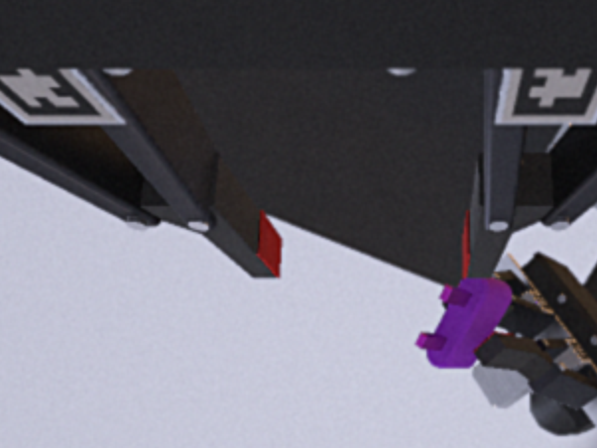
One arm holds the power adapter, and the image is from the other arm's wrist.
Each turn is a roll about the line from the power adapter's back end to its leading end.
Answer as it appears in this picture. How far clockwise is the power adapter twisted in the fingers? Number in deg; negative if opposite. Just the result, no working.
-18.7
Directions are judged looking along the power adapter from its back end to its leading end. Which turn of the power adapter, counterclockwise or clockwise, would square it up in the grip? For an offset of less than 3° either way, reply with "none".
counterclockwise
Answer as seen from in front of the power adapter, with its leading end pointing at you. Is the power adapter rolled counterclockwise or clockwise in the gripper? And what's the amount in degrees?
18.7° counterclockwise
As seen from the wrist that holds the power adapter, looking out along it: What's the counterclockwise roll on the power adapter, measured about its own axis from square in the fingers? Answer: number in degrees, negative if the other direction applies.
-18.7
